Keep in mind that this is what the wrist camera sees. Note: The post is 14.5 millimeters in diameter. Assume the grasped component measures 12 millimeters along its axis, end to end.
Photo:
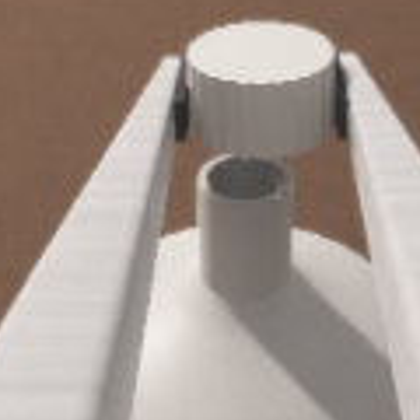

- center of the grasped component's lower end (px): (261, 120)
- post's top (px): (246, 176)
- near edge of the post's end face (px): (245, 205)
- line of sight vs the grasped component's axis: 61 degrees
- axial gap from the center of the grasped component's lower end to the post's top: 9 mm
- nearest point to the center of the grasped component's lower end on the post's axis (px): (246, 126)
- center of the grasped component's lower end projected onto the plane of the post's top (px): (260, 170)
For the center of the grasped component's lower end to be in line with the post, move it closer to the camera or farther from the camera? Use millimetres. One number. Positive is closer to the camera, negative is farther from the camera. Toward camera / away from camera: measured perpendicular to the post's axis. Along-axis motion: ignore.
2
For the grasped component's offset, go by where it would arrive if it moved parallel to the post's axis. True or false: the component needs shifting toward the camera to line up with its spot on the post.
True
